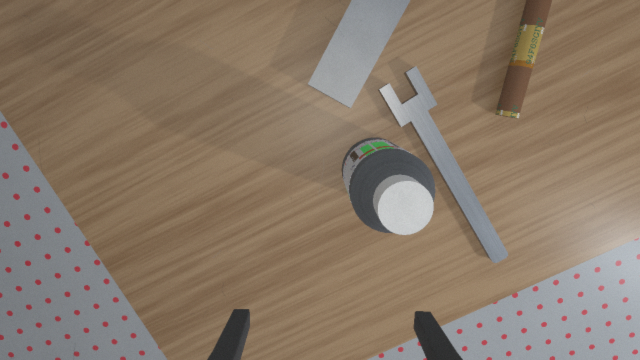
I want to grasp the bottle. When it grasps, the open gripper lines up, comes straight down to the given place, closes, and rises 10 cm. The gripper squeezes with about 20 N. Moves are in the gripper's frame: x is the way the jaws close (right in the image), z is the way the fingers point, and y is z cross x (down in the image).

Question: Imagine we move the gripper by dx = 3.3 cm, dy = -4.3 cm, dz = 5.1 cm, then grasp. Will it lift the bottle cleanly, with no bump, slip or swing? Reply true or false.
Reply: true

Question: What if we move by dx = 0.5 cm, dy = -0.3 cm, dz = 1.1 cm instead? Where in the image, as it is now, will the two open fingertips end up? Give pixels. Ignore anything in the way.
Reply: (264, 300) and (419, 302)

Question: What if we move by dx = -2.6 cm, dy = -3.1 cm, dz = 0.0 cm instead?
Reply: (190, 253) and (361, 256)

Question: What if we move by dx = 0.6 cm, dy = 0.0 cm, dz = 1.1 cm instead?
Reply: (266, 306) and (421, 308)

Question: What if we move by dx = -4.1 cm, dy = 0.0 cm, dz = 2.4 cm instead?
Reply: (176, 291) and (323, 293)

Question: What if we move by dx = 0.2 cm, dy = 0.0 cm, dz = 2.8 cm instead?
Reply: (262, 289) and (405, 291)

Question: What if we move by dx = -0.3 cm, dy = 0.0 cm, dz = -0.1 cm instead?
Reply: (242, 319) and (407, 321)

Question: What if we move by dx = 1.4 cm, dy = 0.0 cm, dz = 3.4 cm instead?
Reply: (285, 284) and (423, 286)
